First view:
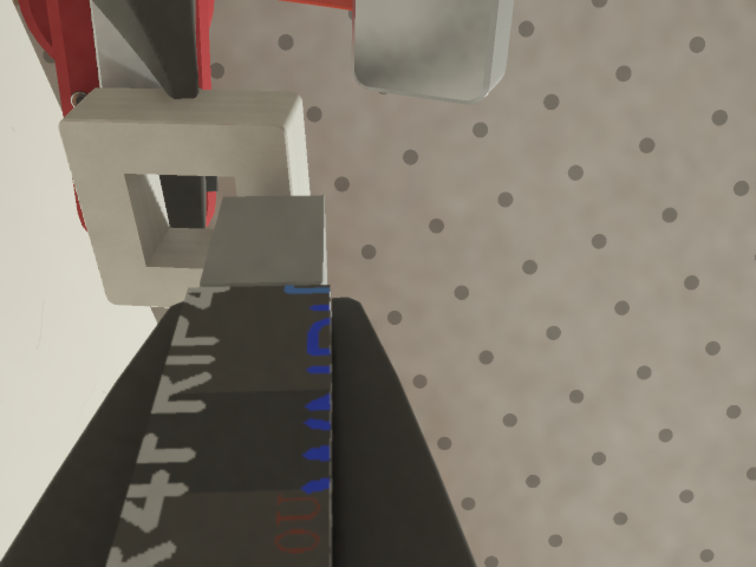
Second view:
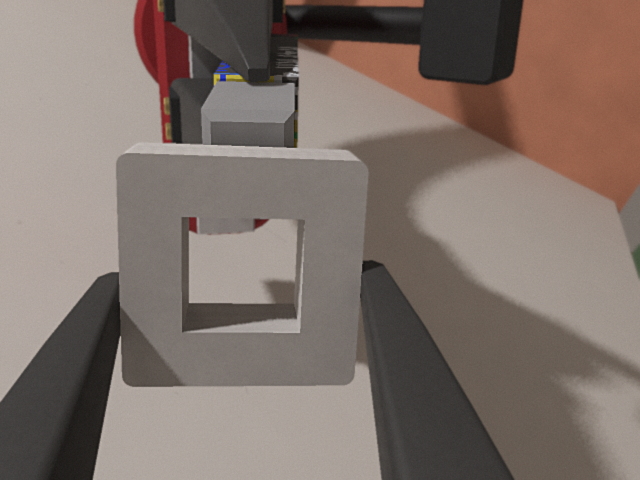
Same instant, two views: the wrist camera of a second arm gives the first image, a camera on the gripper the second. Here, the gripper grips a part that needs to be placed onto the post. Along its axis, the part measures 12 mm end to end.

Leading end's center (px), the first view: (188, 223)
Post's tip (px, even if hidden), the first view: (277, 235)
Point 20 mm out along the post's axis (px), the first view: (284, 179)
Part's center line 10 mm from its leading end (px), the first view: (206, 192)
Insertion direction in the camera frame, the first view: [0.05, 0.53, -0.85]
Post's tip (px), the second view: (247, 157)
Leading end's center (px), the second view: (243, 253)
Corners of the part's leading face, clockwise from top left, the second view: (130, 141), (355, 150), (342, 351), (135, 351)
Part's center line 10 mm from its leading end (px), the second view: (242, 272)
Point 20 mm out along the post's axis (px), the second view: (237, 202)
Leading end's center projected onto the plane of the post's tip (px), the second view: (245, 239)
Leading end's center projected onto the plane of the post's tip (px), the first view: (182, 240)

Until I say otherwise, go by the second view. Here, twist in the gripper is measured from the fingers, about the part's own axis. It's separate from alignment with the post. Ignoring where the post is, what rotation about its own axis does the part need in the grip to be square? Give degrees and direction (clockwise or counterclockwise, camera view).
5° counterclockwise

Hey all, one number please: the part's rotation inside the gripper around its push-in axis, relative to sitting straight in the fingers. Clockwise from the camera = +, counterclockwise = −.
5°

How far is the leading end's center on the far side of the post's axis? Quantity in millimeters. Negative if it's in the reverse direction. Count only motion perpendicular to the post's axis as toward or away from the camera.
14

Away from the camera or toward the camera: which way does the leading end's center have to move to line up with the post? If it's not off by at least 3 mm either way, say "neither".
Toward

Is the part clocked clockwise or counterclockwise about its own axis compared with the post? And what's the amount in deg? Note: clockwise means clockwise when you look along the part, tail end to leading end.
Clockwise, 2°

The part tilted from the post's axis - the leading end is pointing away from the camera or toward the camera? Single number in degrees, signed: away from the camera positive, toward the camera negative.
9

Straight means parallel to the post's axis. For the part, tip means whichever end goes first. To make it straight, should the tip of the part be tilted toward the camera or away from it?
The tip should be tilted 9° toward the camera.

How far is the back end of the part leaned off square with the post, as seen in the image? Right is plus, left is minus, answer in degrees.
2°

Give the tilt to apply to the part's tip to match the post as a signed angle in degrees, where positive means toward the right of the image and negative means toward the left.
+2°

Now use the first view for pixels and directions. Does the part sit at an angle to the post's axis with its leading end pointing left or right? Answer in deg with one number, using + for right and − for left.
-7
